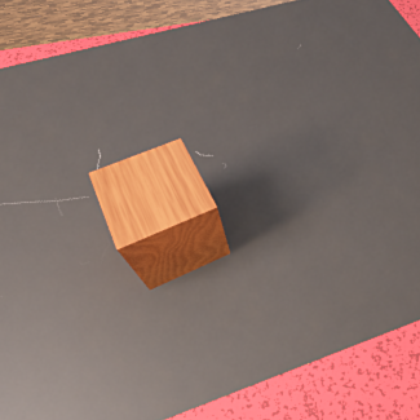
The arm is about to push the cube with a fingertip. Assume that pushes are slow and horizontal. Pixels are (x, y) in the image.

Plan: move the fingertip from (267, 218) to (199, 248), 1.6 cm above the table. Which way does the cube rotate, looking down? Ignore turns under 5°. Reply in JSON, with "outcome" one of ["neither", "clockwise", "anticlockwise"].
{"outcome": "clockwise"}
